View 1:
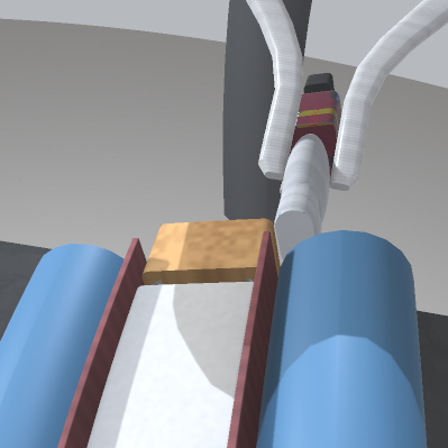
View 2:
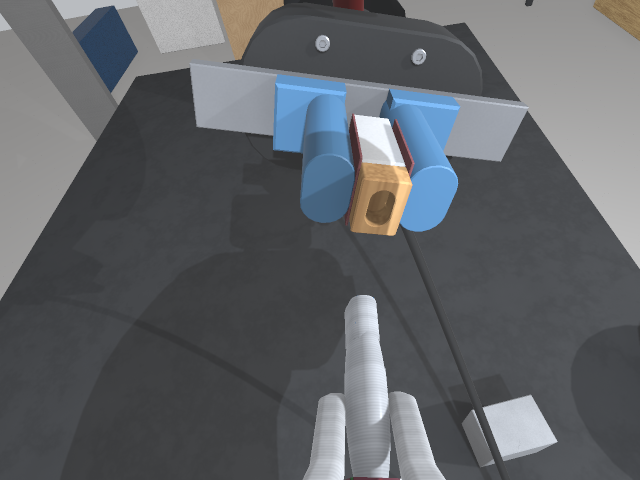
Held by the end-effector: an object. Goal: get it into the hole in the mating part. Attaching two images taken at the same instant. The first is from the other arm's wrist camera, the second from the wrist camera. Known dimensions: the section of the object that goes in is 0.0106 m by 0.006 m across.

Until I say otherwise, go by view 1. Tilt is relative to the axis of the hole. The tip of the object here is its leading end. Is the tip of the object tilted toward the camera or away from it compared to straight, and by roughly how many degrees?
Toward the camera, 10°
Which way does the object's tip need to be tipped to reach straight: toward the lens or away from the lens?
Away from the lens, by 10°.
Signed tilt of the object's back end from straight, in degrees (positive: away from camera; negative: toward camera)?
+10°
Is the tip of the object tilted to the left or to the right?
The tip is tilted to the left.
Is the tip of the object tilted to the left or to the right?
The tip is tilted to the left.
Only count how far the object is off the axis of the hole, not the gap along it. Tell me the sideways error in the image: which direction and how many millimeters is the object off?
Right, 8 mm
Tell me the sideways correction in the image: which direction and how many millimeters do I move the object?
Left, 8 mm
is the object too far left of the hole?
no
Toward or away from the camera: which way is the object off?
Away from the camera
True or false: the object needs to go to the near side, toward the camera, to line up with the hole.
True
